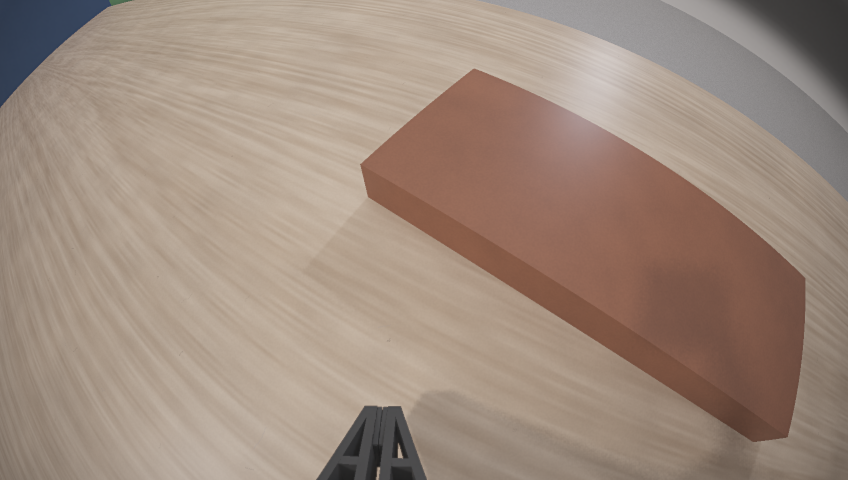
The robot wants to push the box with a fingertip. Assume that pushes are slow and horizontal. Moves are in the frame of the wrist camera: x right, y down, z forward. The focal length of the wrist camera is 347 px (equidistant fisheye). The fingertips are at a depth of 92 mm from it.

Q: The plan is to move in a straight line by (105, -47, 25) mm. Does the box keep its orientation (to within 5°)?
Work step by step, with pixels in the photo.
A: The push goes from (384, 418) to (657, 253).
In the photo, it goes mostly right.
The center of mass is at (634, 241). Projected to the push's height, it's at (641, 233).
The push's line passes below the center of mass.
Pushing right, below the center of mass, turns it counterclockwise.
Answer: No
